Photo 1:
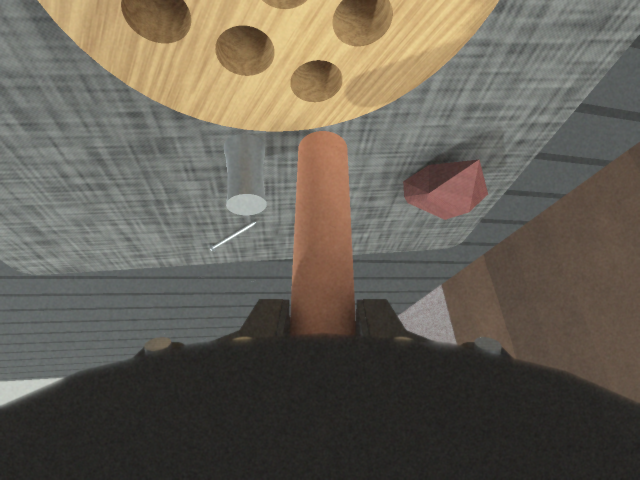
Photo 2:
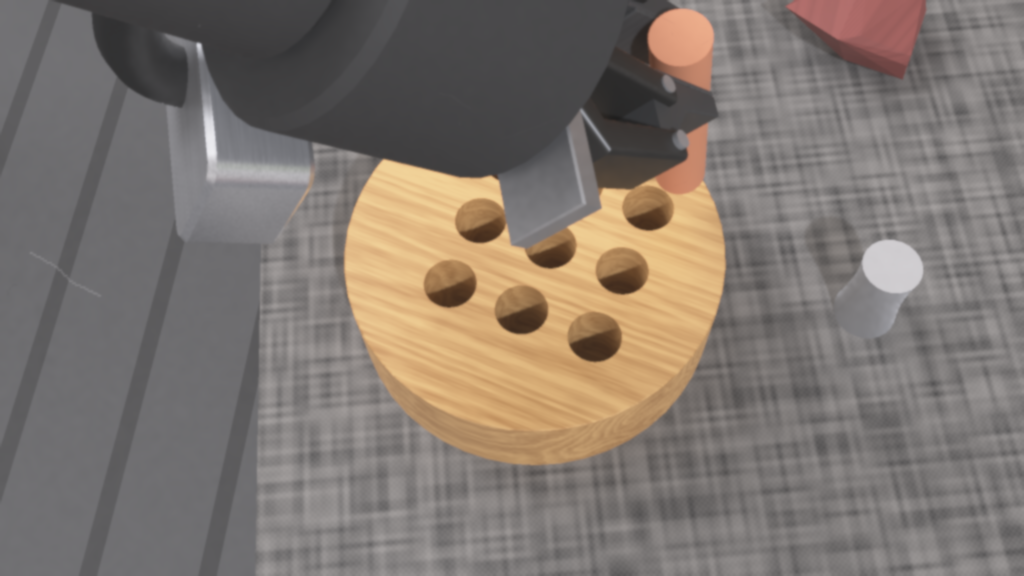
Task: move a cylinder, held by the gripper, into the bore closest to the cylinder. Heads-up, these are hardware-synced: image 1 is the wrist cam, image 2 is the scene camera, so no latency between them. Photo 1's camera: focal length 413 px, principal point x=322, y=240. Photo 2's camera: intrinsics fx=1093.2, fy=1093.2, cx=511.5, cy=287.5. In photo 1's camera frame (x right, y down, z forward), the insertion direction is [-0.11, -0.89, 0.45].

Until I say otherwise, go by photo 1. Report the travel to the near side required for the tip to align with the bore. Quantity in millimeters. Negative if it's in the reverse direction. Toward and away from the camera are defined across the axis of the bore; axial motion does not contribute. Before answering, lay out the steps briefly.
Photo 1: tip at x=322, y=150, bore at x=316, y=82
Photo 2: tip at x=679, y=171, bore at x=648, y=208
Let g be the gap along the axis, d the offset away from photo 1's camera, and s the offset to the right in photo 1
s ≈ -1.1 mm
In photo 1 it looks 20.9 mm out along the axis: 0.68 g + 0.74 d = 20.9
In photo 2 it looks 7.9 mm across the axis (right is positive): 0.89 d - 0.45 s = 7.9
Solving: g = 21.7 mm, d = 8.3 mm
Answer: 8.3
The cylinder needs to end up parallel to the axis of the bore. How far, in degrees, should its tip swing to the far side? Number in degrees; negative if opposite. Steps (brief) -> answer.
If it were straight, the cylinder would be seen about 51° from end-on
It's seen about 43° from end-on
Its tail end leans 51 - 43 = 8° to the near side, so its tip points to the far side
Answer: -8
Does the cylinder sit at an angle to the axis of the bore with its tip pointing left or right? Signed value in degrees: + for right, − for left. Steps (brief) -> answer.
Tip at x=322, y=150
50 mm back along its center line: x=322, y=284
If it were straight, that would be at x=343, y=293
The difference has a component of 18.2 px left
At about 3.74 px/mm, that's 18.2 / 3.74 = 4.9 mm
Its tail end leans asin(4.9 / 50) = 6° that way, so its tip points right
Answer: 6
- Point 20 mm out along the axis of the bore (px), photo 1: x=323, y=128
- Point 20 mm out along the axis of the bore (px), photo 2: x=653, y=177
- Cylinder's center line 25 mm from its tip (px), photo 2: x=679, y=137
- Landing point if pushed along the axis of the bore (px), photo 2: x=672, y=204
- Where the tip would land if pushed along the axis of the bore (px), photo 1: x=315, y=101
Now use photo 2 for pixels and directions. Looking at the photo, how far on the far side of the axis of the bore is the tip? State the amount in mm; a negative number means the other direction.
2.9
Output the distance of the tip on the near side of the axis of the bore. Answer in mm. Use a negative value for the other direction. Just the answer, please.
-2.9
